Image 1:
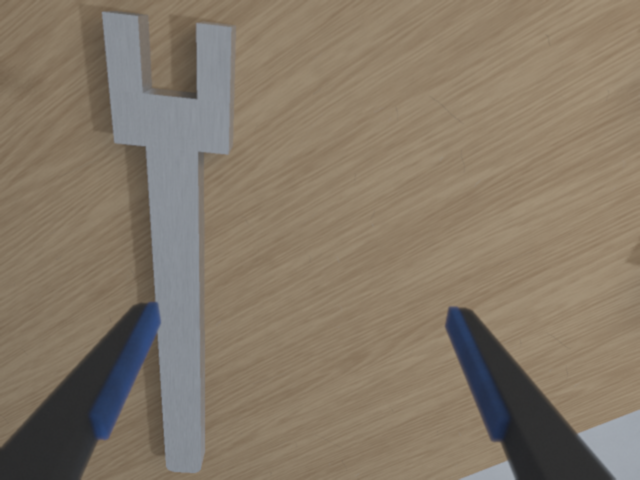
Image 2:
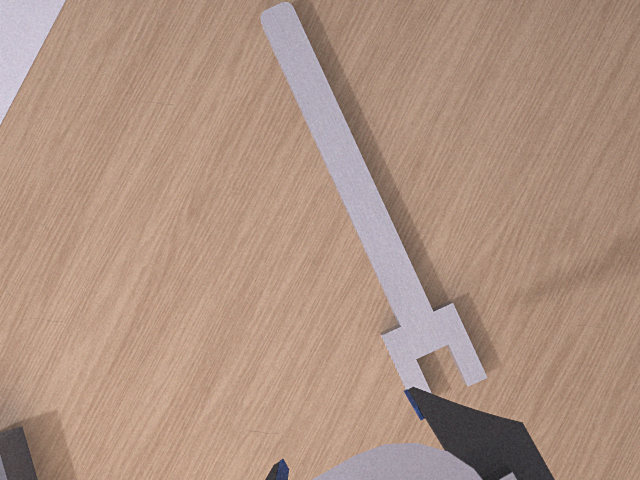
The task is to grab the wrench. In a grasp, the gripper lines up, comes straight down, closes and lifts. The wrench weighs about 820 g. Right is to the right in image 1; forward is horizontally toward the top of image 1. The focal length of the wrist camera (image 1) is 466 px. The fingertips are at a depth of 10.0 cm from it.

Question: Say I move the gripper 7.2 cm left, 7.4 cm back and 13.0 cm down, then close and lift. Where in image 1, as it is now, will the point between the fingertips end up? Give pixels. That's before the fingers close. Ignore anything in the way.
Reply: [174, 280]

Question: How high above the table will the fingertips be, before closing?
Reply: 1.4 cm

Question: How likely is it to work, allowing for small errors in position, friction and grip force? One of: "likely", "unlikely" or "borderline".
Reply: borderline
